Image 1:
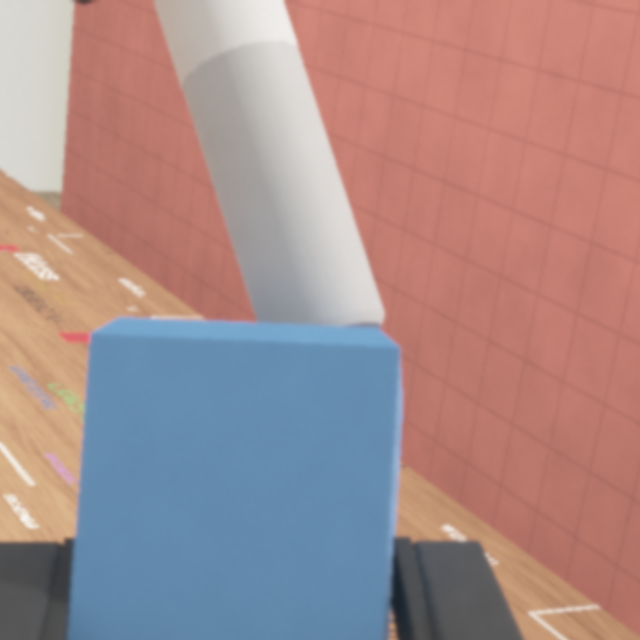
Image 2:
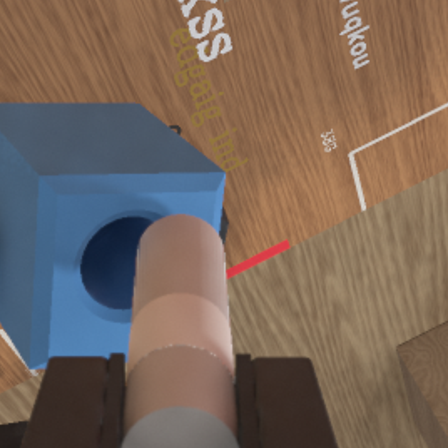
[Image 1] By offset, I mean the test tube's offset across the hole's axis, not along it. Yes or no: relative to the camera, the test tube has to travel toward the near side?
Yes
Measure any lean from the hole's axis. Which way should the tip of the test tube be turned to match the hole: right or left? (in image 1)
Left
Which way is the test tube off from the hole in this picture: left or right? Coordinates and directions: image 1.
right
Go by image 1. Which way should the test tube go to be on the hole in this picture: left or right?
left
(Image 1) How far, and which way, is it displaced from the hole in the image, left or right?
6.6 mm right
